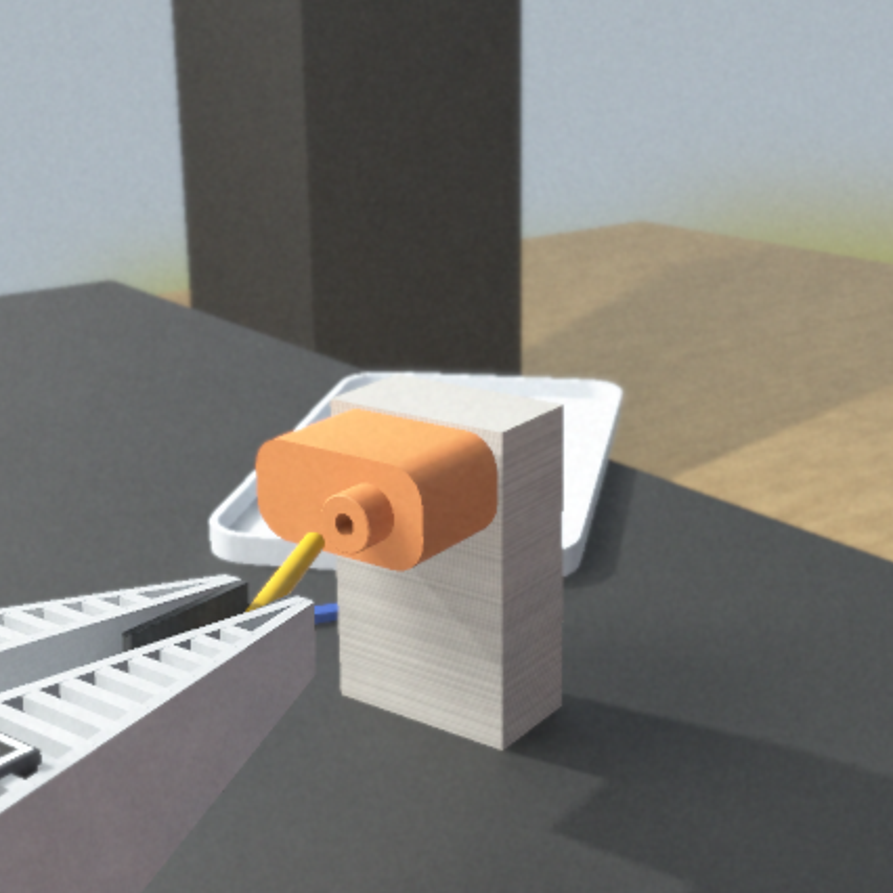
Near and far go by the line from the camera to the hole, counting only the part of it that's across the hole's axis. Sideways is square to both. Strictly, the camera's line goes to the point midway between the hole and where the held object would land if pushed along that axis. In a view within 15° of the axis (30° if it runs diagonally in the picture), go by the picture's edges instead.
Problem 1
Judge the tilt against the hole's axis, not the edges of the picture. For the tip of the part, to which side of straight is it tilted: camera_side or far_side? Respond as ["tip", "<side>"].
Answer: ["tip", "far_side"]

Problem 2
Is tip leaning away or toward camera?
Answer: away

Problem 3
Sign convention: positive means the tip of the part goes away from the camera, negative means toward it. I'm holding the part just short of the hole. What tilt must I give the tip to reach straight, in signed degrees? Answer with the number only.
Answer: -22

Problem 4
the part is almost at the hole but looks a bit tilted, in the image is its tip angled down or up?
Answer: its tip is angled up.

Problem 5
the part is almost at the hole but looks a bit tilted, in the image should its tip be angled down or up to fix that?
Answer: its tip should be angled down.

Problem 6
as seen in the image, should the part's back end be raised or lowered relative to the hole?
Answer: it should be raised.

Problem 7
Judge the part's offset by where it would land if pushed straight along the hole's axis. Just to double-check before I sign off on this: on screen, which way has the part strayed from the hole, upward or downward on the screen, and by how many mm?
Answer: Downward, 1 mm

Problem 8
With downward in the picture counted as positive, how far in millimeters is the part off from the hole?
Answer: +1 mm
